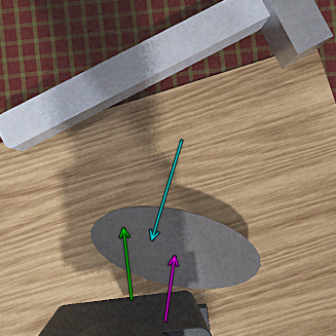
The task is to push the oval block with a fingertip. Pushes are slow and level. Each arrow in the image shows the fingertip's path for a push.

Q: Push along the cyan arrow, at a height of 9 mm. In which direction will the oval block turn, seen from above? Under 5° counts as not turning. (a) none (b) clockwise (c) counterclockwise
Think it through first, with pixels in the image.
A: The push goes from [181, 140] to [152, 239].
In the image, it goes mostly down.
The center of mass is at [173, 244].
The push's line passes left of the center of mass.
Pushing down, left of the center of mass, turns it counterclockwise.
Answer: c
